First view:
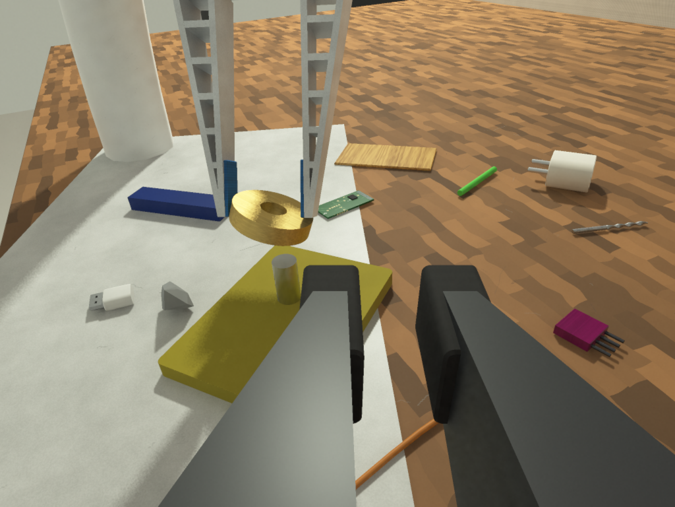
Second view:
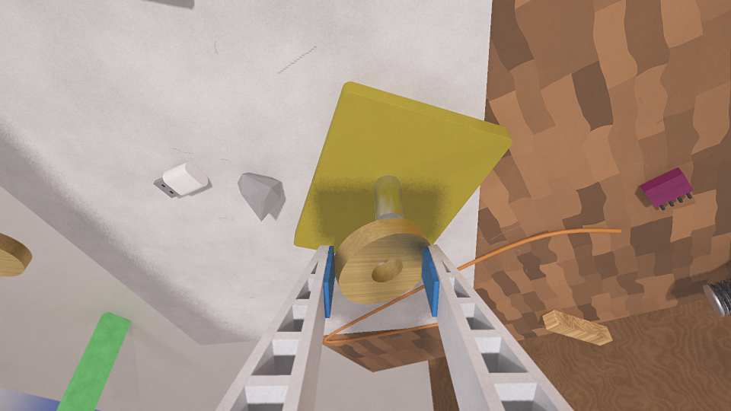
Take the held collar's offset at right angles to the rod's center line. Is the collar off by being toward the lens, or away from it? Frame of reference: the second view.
Toward the lens, 4 mm.
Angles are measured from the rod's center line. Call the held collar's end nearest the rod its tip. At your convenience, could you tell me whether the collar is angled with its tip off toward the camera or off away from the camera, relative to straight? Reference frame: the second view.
Away
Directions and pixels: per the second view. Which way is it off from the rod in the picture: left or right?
Left
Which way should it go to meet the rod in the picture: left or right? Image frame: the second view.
Right
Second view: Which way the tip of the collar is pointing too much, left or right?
It points too much to the left.
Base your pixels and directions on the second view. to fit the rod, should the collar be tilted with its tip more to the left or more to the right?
right
